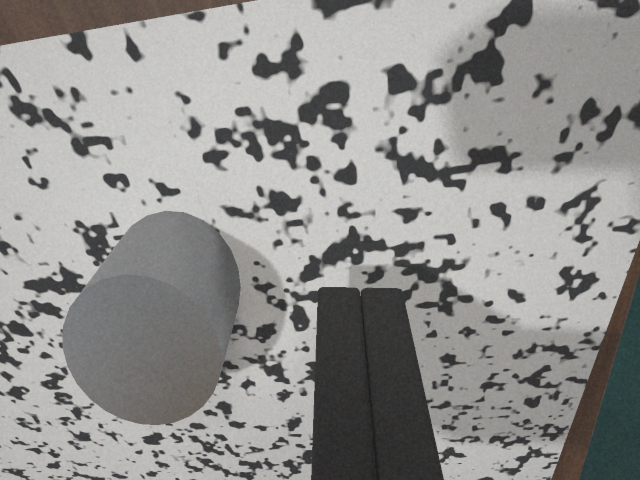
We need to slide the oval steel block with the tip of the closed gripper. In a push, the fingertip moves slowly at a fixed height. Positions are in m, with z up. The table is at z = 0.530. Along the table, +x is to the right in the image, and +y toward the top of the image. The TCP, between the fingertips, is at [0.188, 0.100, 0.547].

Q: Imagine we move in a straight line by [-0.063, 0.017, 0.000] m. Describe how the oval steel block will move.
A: It slides, and turns counterclockwise by about 45° (seen from above).

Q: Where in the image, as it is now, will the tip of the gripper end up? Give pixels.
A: [123, 254]

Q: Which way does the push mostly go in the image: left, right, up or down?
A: left
